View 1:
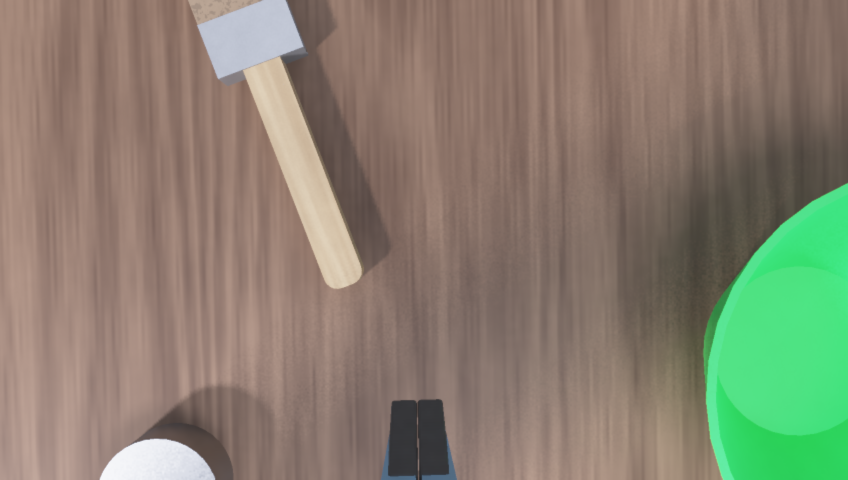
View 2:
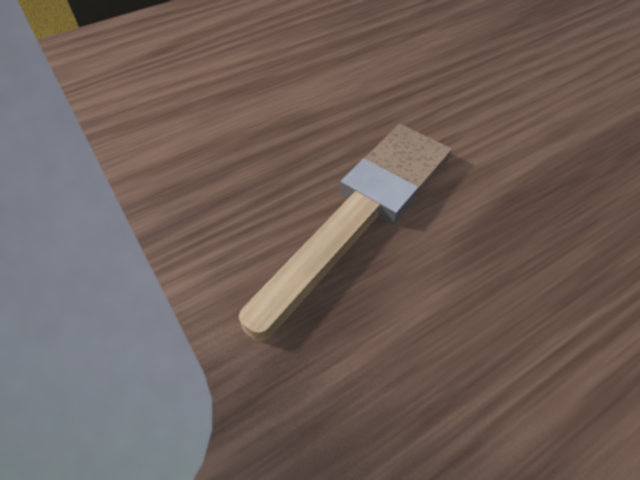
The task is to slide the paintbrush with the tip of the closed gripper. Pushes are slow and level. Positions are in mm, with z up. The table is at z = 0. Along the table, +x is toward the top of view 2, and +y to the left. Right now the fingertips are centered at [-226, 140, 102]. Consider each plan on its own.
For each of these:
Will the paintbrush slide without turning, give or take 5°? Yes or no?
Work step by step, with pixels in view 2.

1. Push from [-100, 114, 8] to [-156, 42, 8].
Center of mass: [364, 206]
Path: [288, 205] to [413, 282]
Looking along the push, its line passes 30 mm right of the center of mass.
Pushing on the right turns it counterclockwise.
Answer: No

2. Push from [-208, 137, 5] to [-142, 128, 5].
Center of mass: [364, 206]
Path: [232, 378] to [260, 265]
Looking along the push, its line passes 56 mm left of the center of mass.
Pushing on the left turns it clockwise.
Answer: No
